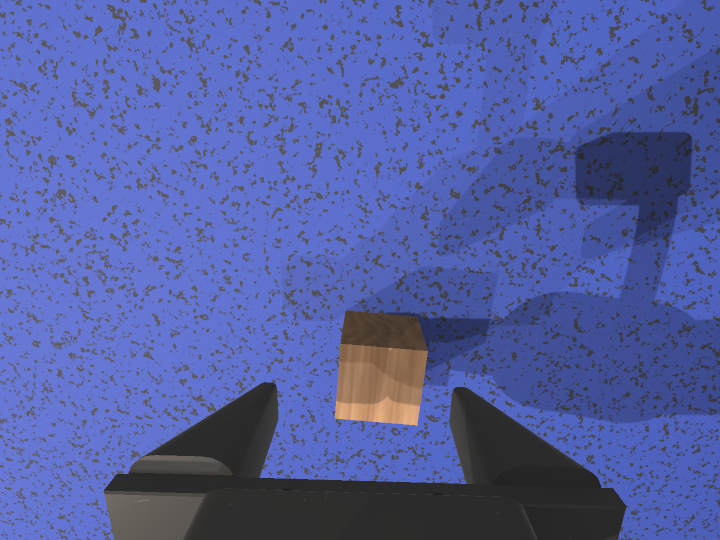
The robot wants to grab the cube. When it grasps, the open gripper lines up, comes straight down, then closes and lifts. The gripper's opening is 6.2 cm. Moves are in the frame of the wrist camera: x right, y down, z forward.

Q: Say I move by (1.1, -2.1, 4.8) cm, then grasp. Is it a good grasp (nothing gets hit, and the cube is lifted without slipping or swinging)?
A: Yes.
